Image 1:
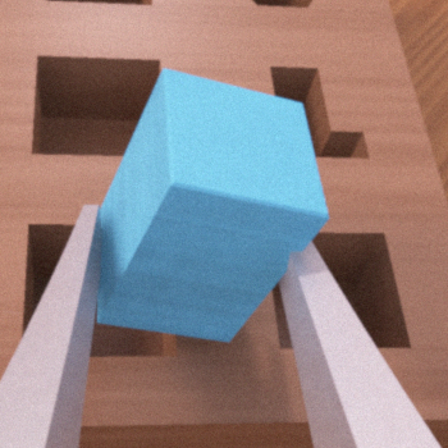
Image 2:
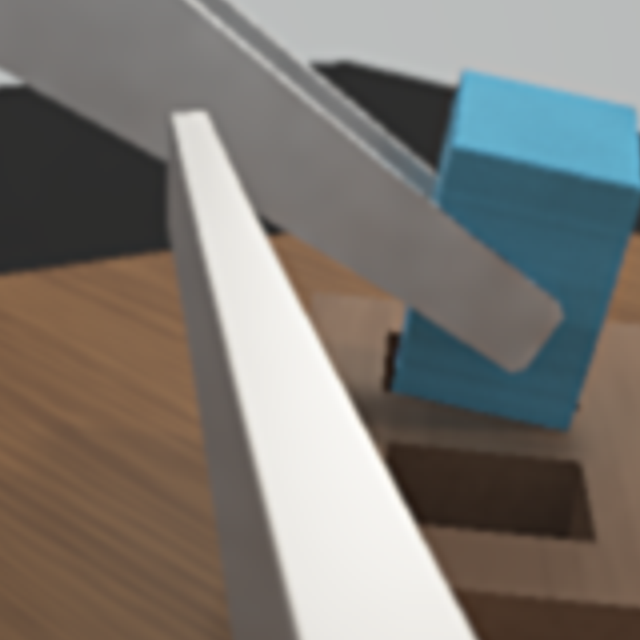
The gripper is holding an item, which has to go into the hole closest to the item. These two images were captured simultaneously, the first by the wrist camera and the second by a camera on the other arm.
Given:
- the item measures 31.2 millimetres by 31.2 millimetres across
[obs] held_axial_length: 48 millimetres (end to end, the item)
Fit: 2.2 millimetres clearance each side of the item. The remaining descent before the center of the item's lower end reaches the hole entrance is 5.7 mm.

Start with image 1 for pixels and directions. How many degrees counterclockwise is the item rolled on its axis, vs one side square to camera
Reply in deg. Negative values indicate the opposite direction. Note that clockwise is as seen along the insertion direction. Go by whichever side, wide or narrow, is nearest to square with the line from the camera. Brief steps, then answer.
Across its bottom, its midline runs from (99, 266) to (220, 286)
Square to the camera, that would run from (106, 243) to (216, 309)
So it's rolled about 27° counterclockwise
So: 27
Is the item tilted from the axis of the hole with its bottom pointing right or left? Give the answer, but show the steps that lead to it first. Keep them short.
Bottom at (161, 276)
30 mm back along its center line: (209, 196)
If it were straight, that would be at (175, 206)
The difference has a component of 34.1 px right
At about 4.86 px/mm, that's 34.1 / 4.86 = 7.0 mm
Its tail end leans asin(7.0 / 30) = 13° that way, so its bottom points left
So: Left
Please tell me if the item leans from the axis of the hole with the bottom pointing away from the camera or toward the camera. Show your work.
Bottom at (161, 276)
30 mm back along its center line: (209, 196)
If it were straight, that would be at (175, 206)
The difference has a component of 17.5 px away from the camera
At about 4.02 px/mm, that's 17.5 / 4.02 = 4.4 mm
Its tail end leans asin(4.4 / 30) = 8° that way, so its bottom points toward the camera
So: Toward
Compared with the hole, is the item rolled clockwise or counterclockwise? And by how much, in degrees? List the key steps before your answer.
Across its bottom, its midline runs from (99, 266) to (220, 286)
Matched to the hole, that would run from (99, 267) to (219, 285)
So it's rolled about 2° clockwise
So: Clockwise, 2°
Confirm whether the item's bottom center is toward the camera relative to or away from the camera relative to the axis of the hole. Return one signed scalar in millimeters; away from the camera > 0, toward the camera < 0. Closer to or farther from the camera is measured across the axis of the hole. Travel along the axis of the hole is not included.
1.8
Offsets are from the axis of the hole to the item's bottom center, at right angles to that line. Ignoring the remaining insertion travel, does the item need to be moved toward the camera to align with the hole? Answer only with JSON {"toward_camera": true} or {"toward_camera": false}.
{"toward_camera": true}
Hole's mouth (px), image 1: (99, 287)
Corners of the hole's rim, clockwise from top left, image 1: (28, 223), (169, 225), (177, 356), (20, 357)
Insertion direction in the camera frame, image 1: [-0.10, 0.53, 0.84]
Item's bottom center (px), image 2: (484, 364)
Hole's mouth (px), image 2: (479, 368)
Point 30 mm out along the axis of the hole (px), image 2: (498, 211)
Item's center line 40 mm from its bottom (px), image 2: (539, 165)
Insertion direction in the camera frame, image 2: [-0.04, 0.97, 0.22]
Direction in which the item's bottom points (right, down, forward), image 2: [-0.09, 0.87, 0.48]
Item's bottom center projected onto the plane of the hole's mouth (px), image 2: (480, 394)
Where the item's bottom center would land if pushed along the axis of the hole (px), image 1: (159, 287)
